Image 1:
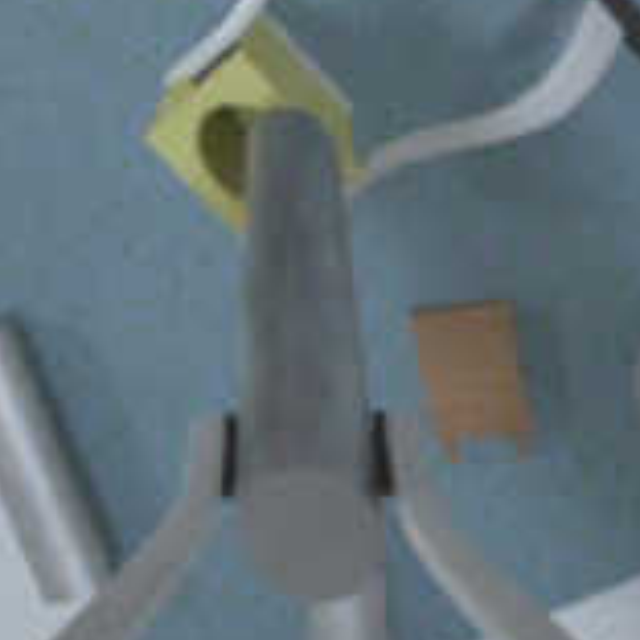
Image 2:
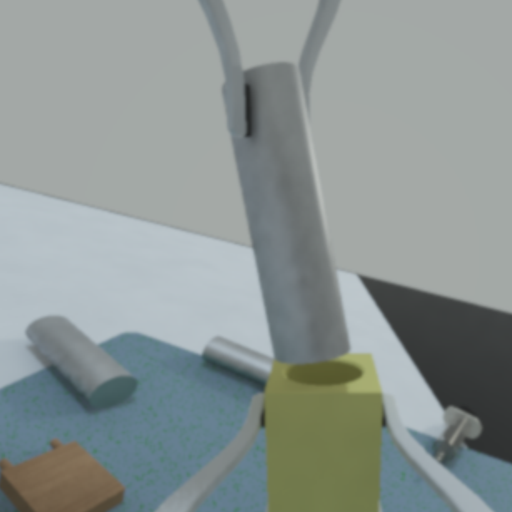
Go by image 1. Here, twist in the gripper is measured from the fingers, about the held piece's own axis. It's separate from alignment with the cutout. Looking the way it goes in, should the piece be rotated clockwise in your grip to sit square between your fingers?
Yes

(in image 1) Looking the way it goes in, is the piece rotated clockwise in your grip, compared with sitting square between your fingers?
No

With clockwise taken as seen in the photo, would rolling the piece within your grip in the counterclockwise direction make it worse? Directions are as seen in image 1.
Yes

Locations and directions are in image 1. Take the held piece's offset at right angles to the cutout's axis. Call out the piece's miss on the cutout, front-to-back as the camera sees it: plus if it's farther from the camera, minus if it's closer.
-4.5 mm

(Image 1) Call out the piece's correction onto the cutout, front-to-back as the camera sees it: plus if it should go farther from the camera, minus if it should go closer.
+4.5 mm

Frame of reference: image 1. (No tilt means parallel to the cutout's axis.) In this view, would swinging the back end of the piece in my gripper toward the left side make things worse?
No

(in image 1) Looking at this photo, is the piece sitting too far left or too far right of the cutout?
It's sitting too far right.

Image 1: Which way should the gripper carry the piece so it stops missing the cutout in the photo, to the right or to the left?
It should carry it to the left.

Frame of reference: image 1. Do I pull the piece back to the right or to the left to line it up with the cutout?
left

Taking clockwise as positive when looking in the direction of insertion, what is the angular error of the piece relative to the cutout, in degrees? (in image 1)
27°

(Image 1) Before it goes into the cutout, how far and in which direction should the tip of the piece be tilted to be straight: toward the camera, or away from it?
13° away from the camera
